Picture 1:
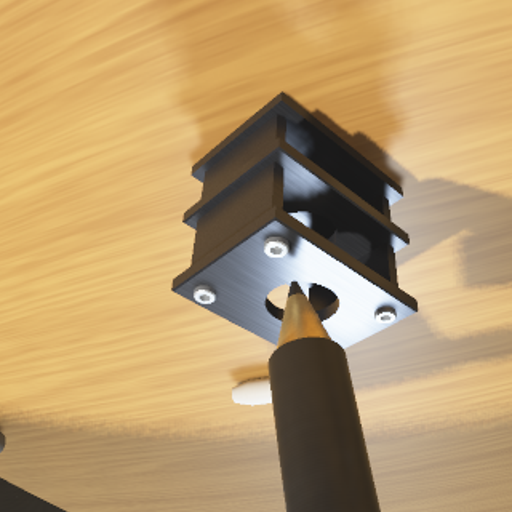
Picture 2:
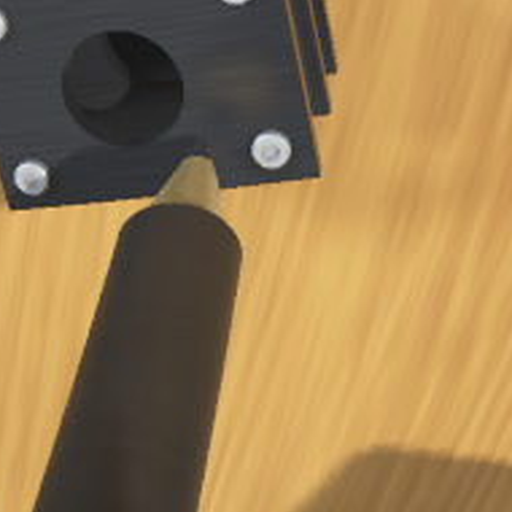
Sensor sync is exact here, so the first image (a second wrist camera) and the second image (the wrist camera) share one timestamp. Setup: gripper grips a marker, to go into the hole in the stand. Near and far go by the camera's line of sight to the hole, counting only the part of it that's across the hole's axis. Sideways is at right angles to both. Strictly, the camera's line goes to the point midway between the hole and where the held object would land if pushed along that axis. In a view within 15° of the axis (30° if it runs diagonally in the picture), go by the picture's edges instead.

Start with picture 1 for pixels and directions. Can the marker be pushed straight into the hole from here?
No. Swing the marker's tail end 7 deg left and 8 deg away from the camera, pivoting on its leading end. Shift the marker 2 mm right and 13 mm away from the camera. Then push it straight in.
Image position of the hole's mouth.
(302, 304)
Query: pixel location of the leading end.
(294, 283)
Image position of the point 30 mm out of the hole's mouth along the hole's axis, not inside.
(302, 427)
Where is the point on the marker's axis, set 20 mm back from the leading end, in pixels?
(306, 359)
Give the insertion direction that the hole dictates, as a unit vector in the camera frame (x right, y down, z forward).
[-0.03, -0.75, 0.66]
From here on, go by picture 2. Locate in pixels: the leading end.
(203, 145)
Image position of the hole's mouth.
(121, 90)
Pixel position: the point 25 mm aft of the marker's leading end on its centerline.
(173, 277)
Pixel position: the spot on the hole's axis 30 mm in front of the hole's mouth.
(55, 196)
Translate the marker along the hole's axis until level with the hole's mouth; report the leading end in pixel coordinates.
(207, 133)
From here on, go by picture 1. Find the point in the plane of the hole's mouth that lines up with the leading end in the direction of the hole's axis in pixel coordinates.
(294, 269)
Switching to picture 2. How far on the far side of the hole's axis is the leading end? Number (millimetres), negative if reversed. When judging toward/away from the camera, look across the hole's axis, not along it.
0
